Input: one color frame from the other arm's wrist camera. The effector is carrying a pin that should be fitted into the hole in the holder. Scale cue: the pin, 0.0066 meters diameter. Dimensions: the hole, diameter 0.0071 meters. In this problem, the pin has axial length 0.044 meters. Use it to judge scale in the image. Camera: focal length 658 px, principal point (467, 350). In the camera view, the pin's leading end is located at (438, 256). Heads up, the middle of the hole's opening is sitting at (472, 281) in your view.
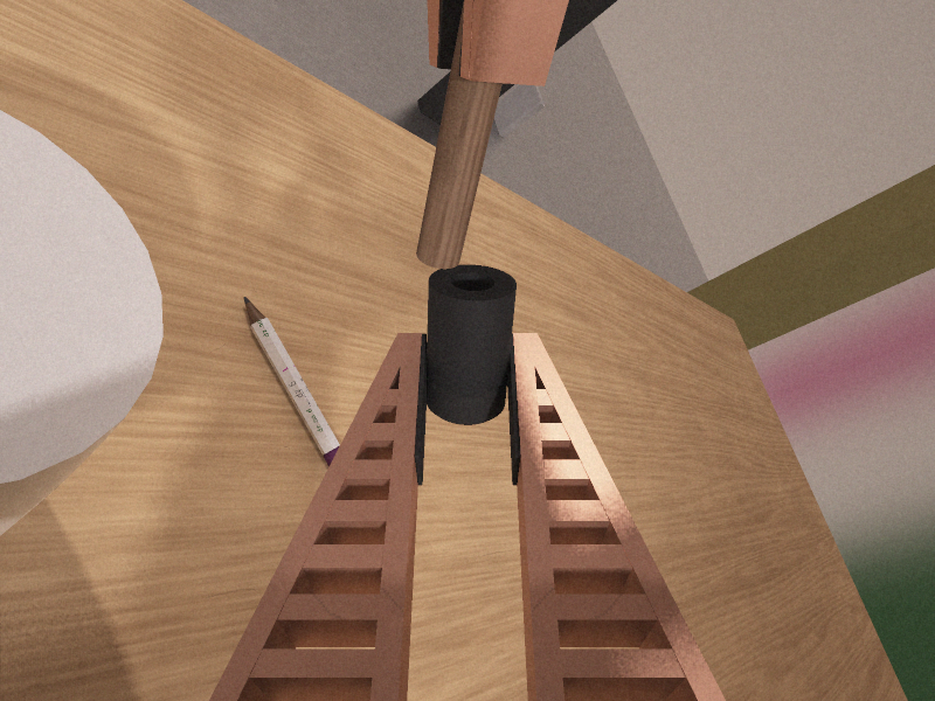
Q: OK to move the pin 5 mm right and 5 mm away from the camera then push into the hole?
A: Not yet. Tilt the pin's rear end 9° left and 8° away from the camera, pivoting on its tip. Then make that move, and guide it straight in.
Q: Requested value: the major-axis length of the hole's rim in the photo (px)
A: 44 px
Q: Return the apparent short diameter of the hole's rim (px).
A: 18 px
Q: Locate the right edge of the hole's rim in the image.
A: (494, 282)
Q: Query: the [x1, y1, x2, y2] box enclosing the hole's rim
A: [450, 272, 494, 290]
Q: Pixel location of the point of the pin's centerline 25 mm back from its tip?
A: (474, 87)
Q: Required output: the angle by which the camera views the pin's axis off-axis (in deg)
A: 60°
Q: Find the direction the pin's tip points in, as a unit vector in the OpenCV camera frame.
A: [-0.21, 0.77, 0.61]
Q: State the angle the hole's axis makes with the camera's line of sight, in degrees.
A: 66°
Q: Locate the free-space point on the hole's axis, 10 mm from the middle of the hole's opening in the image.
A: (476, 221)
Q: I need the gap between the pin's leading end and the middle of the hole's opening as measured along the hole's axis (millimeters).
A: 6 mm
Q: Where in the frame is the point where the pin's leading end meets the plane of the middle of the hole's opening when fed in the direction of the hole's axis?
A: (437, 293)
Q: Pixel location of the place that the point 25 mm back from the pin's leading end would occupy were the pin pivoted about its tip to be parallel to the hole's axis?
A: (443, 76)
